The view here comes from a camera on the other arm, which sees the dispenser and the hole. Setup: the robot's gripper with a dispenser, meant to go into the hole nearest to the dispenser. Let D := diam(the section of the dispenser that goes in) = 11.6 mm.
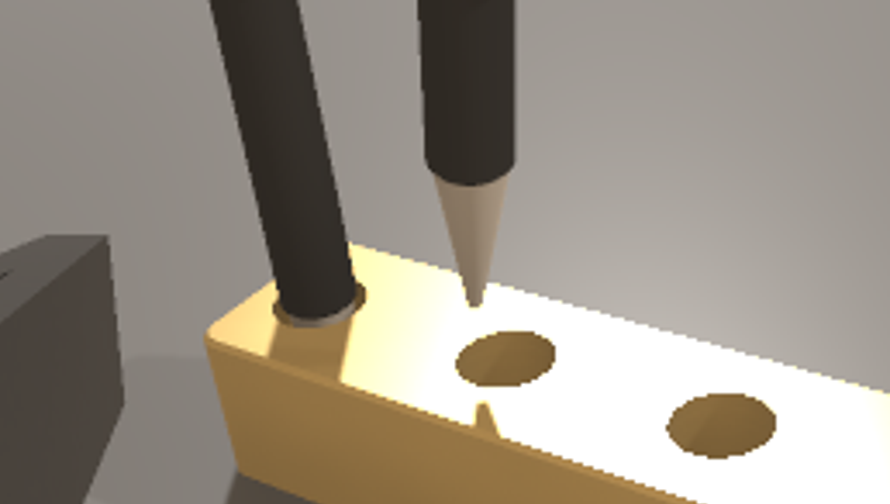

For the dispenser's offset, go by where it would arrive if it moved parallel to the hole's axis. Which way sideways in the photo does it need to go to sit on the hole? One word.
right
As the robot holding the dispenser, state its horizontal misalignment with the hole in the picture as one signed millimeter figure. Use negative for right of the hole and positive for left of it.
+3 mm
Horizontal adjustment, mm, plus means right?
3 mm
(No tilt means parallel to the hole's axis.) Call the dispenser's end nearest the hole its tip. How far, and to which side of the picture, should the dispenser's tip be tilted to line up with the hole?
6° to the right
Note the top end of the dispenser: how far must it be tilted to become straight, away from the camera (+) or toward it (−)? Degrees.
8°
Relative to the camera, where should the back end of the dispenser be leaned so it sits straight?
Away from the camera
